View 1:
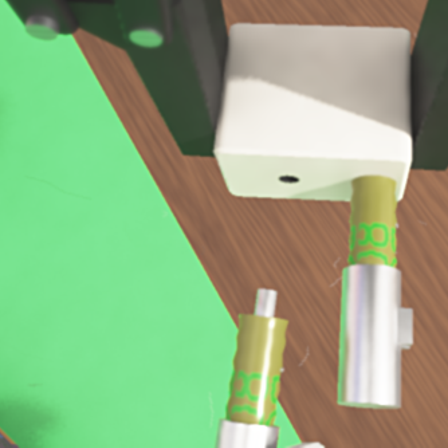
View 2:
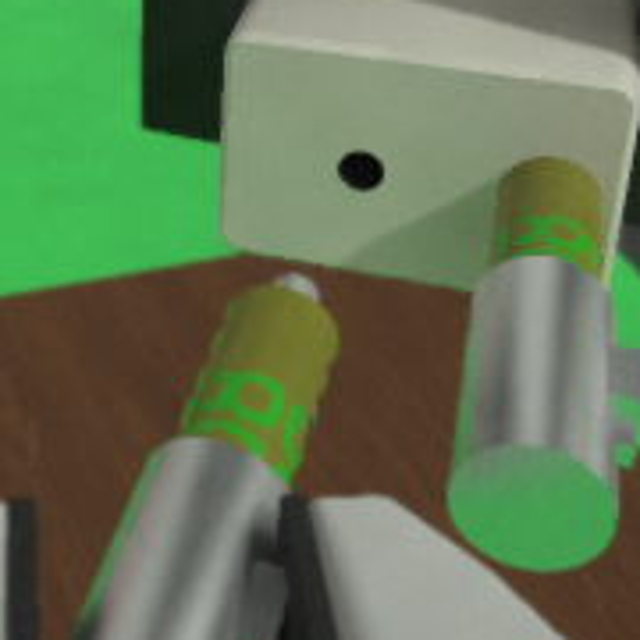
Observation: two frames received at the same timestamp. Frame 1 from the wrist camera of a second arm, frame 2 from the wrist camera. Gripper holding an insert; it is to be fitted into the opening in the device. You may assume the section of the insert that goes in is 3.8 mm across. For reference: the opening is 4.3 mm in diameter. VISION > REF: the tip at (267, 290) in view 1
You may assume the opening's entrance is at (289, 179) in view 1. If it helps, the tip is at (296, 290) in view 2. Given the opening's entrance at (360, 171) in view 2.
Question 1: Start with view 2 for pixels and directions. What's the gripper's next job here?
Tilt the insert's back end 2.7 deg right and 6.9 deg toward the camera, pivoting on its tip. Shift the insert 2.6 mm right and 0.9 mm away from the camera. Then push it straight in.
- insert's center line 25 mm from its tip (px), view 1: (248, 428)
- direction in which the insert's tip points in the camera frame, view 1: [0.13, -0.94, 0.32]
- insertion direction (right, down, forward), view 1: [0.07, -0.90, 0.43]
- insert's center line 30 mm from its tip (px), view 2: (195, 557)
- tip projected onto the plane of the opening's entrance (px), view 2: (337, 156)
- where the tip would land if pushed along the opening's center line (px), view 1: (277, 176)
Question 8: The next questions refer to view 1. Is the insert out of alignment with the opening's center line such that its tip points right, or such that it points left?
right
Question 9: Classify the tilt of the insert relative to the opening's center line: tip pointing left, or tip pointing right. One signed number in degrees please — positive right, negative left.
3.1
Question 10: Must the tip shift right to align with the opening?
yes
